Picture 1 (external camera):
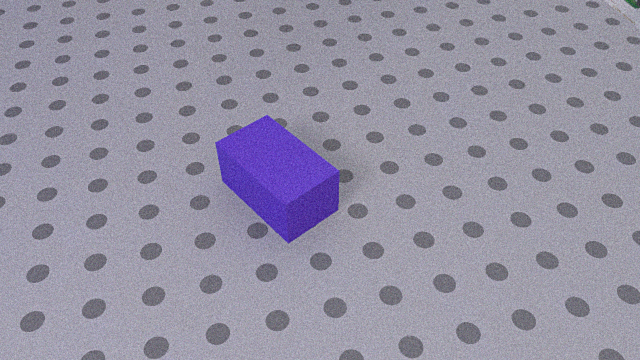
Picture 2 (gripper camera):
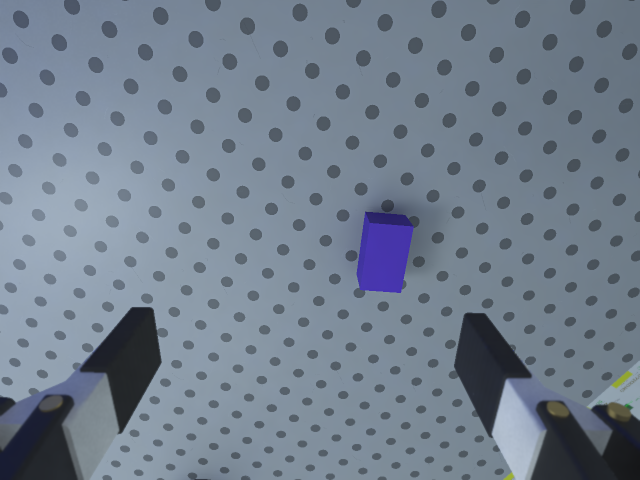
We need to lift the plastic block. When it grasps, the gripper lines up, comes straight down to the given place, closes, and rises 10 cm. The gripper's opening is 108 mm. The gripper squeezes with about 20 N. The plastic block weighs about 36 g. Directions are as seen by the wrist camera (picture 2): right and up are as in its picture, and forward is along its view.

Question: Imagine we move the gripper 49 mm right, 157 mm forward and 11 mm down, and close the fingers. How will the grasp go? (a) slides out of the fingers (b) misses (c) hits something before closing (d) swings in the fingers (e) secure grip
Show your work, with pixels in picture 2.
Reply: Open fingertips: (308, 299) and (447, 301)
Their height above the table: 13 mm
Way in: clear.
Between the pads: nothing. They close 3 mm to the side of it.
Answer: b

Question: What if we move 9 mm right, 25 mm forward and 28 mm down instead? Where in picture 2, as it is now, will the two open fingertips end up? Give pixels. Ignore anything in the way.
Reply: (205, 387) and (459, 390)

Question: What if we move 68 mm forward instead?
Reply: (212, 303) and (412, 307)

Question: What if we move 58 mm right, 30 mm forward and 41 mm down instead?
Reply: (320, 412) and (564, 415)

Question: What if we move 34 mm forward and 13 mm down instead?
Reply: (190, 345) and (430, 349)
